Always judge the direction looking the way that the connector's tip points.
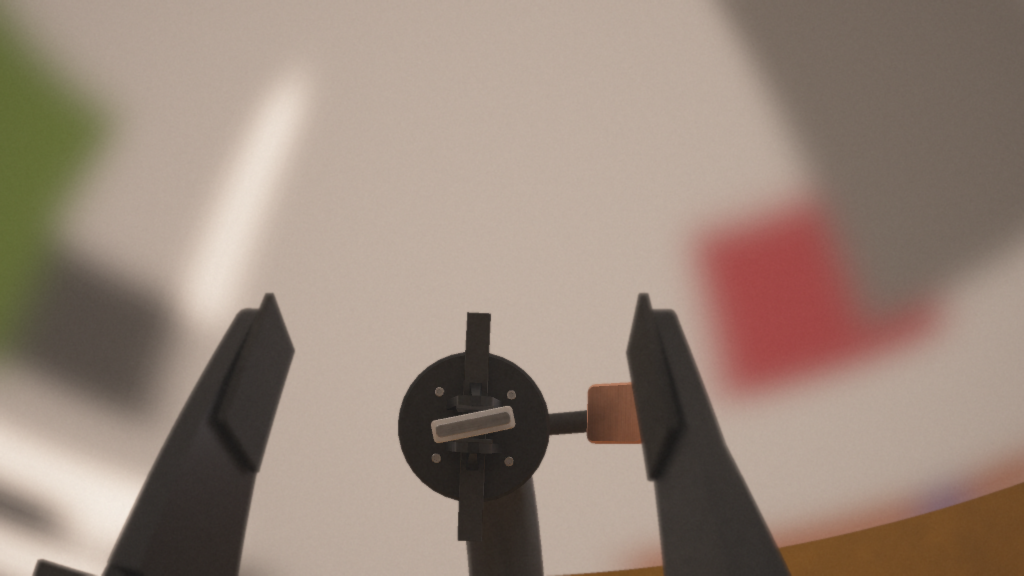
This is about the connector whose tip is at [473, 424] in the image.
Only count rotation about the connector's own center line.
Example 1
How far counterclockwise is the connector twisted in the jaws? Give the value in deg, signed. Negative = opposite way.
-14
